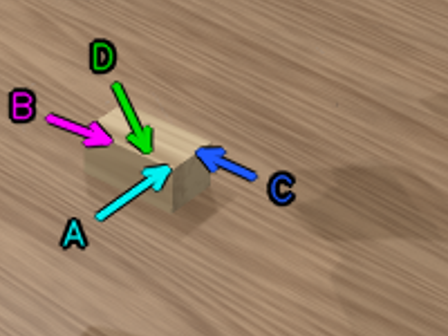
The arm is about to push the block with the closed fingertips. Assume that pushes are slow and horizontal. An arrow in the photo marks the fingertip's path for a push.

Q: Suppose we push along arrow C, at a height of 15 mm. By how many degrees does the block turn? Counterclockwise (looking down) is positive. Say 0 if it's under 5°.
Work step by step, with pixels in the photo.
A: The push goes from (252, 176) to (201, 152).
In the photo, it goes mostly left.
The center of mass is at (147, 157). Projected to the push's height, it's at (147, 146).
The push's line passes above the center of mass.
Pushing left, above the center of mass, turns it counterclockwise.
Answer: 11
